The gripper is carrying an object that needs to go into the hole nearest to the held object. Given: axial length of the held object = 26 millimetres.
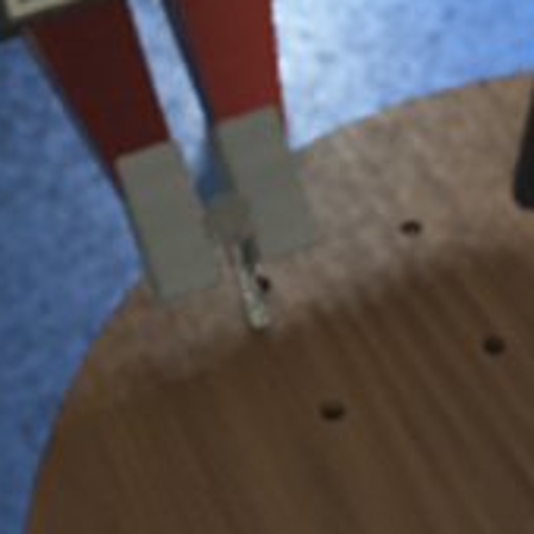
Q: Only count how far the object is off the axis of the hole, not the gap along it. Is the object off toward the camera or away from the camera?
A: toward the camera
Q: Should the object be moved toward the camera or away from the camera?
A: away from the camera
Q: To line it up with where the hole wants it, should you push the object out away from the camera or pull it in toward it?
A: Push out
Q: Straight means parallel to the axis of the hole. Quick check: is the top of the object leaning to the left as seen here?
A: Yes.
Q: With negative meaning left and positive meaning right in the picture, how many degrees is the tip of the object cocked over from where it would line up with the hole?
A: 6°
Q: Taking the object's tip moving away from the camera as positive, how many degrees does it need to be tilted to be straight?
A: -4°
